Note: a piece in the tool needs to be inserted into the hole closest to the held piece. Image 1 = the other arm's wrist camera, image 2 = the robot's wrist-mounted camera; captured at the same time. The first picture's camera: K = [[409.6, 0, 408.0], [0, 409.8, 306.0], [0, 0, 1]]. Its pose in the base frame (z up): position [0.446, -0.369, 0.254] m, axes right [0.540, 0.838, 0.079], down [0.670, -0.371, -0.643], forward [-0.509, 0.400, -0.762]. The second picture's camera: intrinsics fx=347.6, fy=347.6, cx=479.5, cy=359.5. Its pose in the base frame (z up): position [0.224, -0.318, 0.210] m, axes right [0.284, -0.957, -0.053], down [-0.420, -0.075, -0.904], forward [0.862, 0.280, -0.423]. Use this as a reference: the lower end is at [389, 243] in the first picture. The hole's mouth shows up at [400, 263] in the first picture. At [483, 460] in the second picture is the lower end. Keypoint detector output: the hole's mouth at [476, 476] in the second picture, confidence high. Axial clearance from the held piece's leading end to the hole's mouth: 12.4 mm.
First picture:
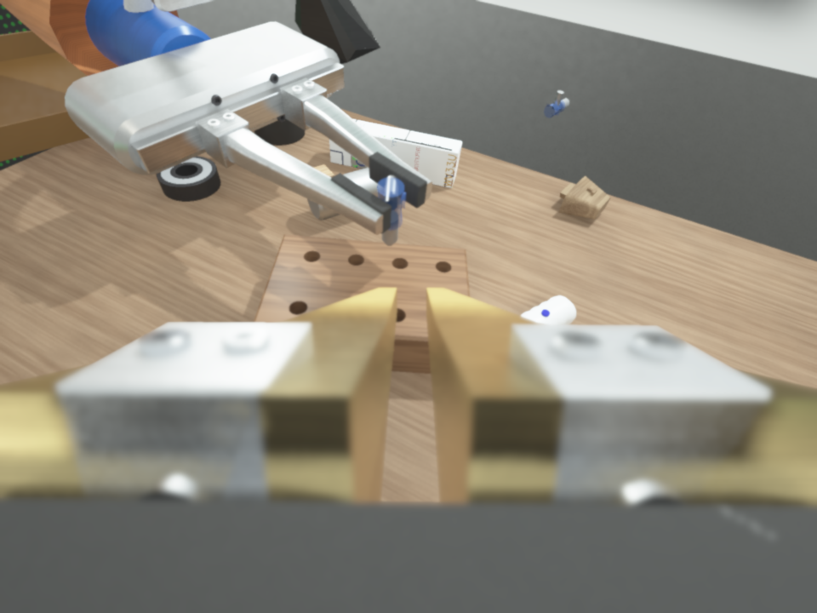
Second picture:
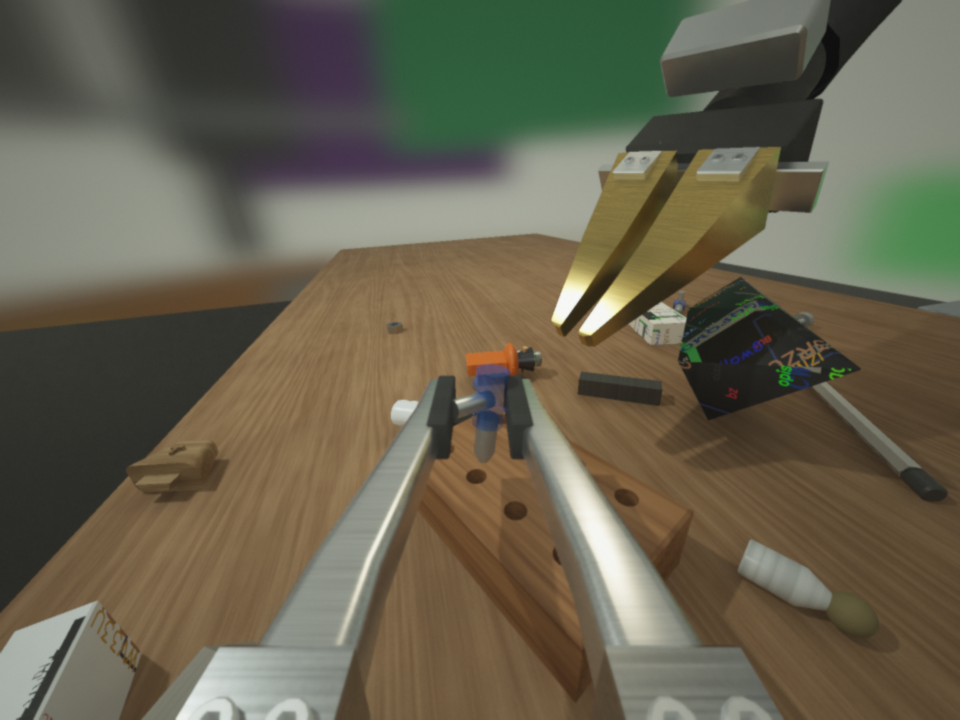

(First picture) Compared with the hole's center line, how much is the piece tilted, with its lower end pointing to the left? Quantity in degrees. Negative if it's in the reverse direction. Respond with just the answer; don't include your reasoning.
-1

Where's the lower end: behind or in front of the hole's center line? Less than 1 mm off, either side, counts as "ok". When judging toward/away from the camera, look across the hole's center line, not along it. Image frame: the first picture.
ok

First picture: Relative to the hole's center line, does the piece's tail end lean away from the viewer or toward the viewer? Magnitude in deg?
10° toward

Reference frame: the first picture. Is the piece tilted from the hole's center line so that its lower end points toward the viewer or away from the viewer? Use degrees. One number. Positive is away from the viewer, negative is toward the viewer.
+10

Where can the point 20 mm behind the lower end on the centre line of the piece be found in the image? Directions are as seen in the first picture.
[390, 214]

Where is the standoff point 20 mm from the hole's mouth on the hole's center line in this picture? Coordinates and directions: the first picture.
[402, 232]

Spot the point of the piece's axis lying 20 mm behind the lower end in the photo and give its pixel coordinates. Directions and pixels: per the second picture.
[488, 412]

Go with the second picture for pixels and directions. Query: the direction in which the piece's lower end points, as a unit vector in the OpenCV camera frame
[-0.09, 0.94, 0.34]

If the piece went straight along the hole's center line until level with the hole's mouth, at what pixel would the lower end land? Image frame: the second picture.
[484, 485]

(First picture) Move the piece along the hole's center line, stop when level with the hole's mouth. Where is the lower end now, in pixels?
[388, 261]

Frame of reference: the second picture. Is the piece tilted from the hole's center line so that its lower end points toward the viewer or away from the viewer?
Toward
